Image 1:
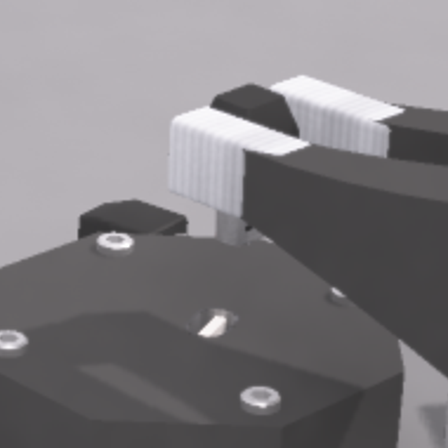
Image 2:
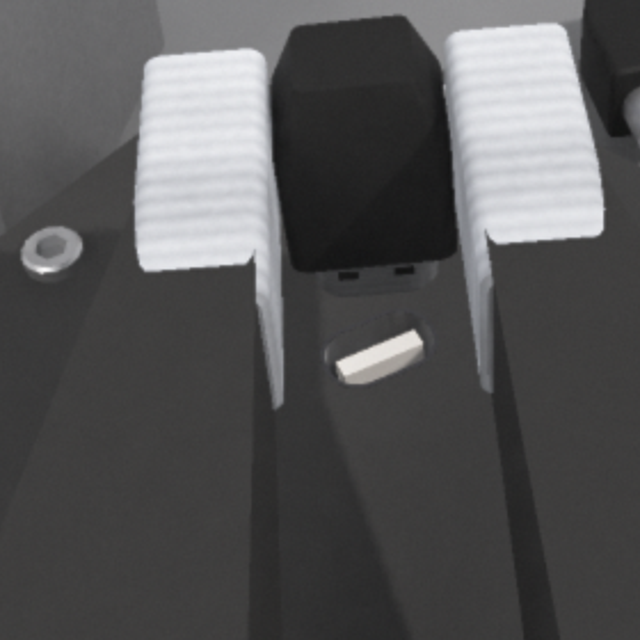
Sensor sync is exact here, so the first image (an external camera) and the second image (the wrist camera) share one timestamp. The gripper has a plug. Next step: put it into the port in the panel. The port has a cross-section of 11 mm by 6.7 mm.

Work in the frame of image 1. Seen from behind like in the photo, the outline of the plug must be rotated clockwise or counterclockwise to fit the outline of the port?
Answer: counterclockwise

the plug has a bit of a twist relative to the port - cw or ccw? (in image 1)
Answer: cw

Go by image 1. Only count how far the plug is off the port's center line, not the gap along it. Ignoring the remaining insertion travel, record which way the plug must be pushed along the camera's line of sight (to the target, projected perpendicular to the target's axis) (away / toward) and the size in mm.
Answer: Away, 3.4 mm

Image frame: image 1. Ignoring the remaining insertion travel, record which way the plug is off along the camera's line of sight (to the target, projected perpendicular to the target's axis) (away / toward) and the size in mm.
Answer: Toward, 3.4 mm

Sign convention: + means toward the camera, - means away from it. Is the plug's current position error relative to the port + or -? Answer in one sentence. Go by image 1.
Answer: The error is +.

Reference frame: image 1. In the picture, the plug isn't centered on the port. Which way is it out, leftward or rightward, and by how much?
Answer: Rightward, 4.4 mm

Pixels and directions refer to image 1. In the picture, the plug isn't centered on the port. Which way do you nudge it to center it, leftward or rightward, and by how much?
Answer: Leftward, 4.4 mm
